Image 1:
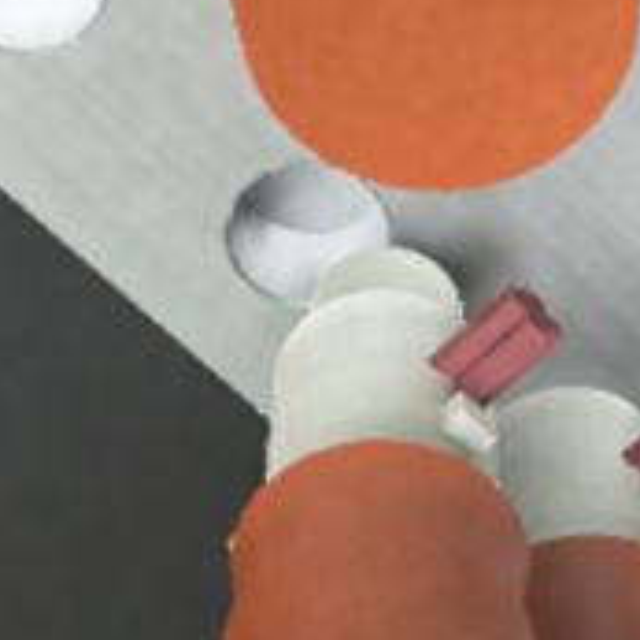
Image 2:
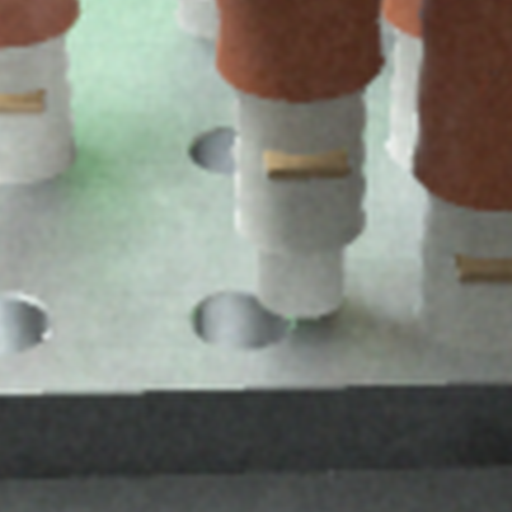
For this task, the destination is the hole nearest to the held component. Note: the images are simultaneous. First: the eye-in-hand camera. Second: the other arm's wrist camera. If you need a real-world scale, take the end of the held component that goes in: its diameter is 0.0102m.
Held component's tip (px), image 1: (384, 310)
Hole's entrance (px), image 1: (308, 236)
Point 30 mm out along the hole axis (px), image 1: (294, 500)
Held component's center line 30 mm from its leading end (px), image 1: (380, 581)
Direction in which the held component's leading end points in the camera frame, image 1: [0.01, -0.46, 0.89]
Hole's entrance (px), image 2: (242, 318)
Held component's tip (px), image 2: (301, 292)
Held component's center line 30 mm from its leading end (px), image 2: (299, 46)
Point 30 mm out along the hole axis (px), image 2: (240, 77)
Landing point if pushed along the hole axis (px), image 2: (300, 312)
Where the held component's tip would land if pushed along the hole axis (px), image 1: (384, 288)

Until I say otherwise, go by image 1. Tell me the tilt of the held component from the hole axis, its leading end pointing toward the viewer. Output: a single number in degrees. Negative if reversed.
-1

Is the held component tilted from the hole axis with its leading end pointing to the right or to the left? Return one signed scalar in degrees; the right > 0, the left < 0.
1

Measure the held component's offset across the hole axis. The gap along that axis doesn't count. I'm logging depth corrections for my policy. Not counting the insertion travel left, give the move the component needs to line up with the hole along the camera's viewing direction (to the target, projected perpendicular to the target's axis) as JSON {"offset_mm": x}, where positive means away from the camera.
{"offset_mm": -4}

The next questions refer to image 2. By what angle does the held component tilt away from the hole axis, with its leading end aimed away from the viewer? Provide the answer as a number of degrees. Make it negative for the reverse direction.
0
